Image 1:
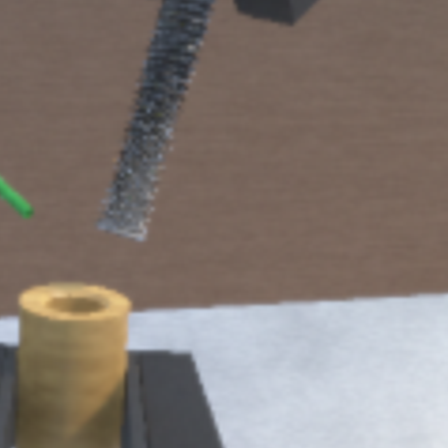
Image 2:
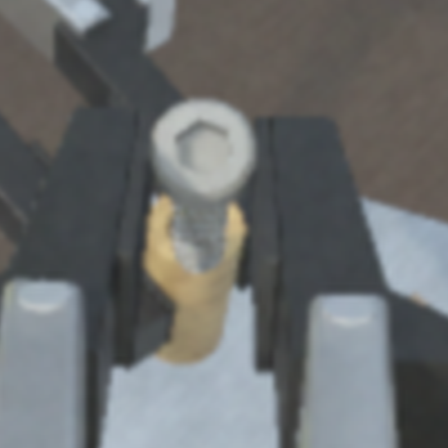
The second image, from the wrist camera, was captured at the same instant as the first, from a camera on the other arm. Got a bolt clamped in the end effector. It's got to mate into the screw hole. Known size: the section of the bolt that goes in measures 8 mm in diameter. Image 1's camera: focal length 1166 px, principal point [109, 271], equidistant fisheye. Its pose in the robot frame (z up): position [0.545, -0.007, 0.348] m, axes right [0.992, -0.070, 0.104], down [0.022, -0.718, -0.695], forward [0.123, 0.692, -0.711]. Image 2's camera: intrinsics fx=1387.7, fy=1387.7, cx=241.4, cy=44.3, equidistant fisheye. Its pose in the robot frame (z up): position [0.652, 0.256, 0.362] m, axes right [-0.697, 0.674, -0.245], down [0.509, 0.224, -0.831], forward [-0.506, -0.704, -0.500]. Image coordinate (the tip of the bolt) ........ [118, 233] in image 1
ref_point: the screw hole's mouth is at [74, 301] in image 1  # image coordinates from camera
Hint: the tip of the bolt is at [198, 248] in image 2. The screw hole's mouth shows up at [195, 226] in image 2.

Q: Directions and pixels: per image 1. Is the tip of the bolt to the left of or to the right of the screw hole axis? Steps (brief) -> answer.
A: Tip at [118, 233], screw hole at [74, 301]
Gap along the axis ≈ 8.3 mm
Pushed straight in, it lands at [115, 288]
Its miss has a component of 39.8 px to the right
Scale that way ≈ 7.04 px/mm
Offset = 39.8 / 7.04 = 5.7 mm
=> Right
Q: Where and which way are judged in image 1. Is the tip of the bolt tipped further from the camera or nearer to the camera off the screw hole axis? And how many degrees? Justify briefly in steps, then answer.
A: If it were straight, the bolt would be seen about 74° from end-on
It's seen about 86° from end-on
Its back end leans 86 - 74 = 12° further from the camera, so its tip points nearer to the camera
=> Nearer, 12 degrees
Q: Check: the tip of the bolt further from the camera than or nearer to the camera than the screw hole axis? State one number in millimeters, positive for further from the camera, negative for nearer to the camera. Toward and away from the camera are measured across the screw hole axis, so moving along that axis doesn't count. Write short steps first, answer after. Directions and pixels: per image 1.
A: Image 1: tip at [118, 233], screw hole at [74, 301]
Image 2: tip at [198, 248], screw hole at [195, 226]
Let g be the gap along the axis, d the offset away from image 1's camera, and s the offset to the right in image 1
s ≈ 5.6 mm
In image 1 it looks 10.1 mm out along the axis: 0.94 g + 0.33 d - 0.01 s = 10.1
In image 2 it looks -3.3 mm out along the axis: 0.53 g - 0.61 d - 0.6 s = -3.3
Solving: g = 8.3 mm, d = 7.1 mm
=> 7.1
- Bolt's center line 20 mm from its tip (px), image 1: [159, 98]
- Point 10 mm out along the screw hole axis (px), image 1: [78, 232]
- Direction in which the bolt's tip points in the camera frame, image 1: [-0.29, 0.95, 0.10]
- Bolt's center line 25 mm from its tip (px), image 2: [200, 205]
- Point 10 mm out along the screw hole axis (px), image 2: [200, 192]
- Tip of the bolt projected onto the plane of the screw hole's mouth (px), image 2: [194, 275]
